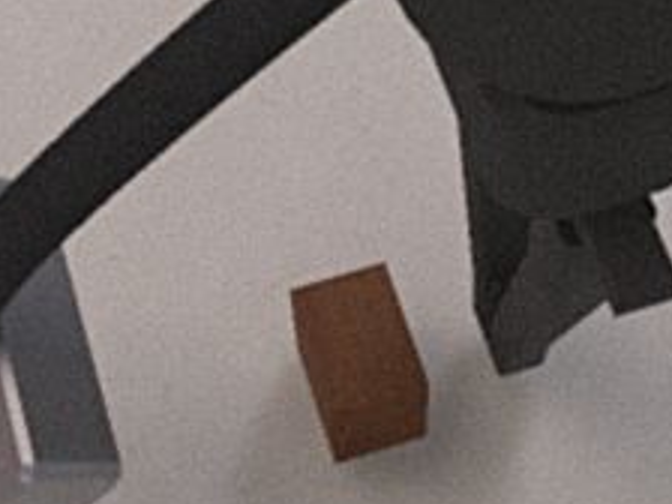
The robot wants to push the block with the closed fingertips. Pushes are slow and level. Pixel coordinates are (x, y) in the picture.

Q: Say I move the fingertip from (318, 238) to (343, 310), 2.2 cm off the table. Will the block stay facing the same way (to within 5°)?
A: Yes.
